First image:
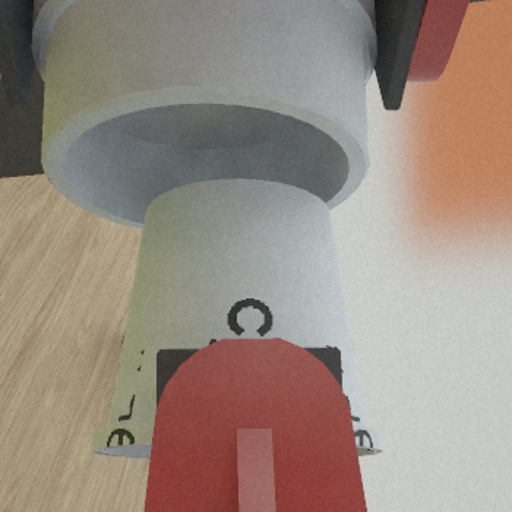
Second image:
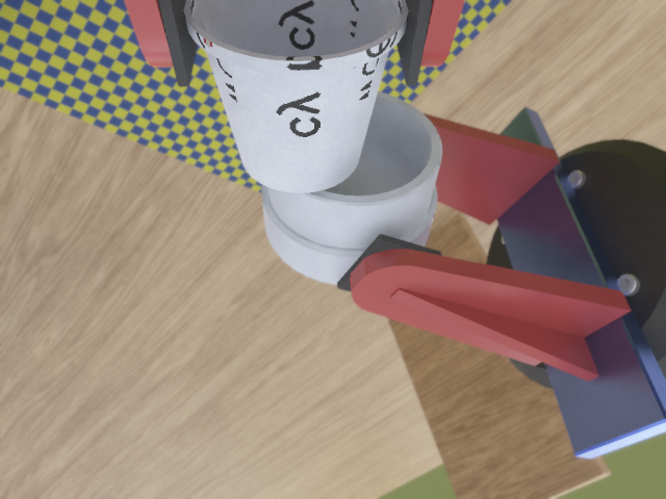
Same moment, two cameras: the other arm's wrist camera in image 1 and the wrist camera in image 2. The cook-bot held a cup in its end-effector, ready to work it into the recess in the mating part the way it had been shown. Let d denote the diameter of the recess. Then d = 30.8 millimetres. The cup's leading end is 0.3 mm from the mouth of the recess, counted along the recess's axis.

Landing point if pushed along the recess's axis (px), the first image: (238, 215)
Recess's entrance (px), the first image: (207, 179)

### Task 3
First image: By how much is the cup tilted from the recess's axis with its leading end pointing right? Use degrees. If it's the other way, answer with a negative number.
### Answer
1.0
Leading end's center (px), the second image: (300, 151)
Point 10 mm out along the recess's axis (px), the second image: (356, 96)
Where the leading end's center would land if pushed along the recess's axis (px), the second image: (300, 152)
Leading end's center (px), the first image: (238, 218)
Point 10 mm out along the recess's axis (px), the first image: (208, 266)

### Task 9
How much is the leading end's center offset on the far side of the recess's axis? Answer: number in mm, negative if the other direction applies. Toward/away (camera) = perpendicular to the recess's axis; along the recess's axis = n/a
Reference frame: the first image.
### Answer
10.5

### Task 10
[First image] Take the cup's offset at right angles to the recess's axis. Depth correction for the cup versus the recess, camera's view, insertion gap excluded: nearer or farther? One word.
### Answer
nearer
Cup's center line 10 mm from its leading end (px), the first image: (238, 296)
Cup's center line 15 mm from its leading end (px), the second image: (299, 82)
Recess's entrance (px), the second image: (353, 139)
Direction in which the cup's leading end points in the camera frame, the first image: [0.00, -0.98, 0.21]
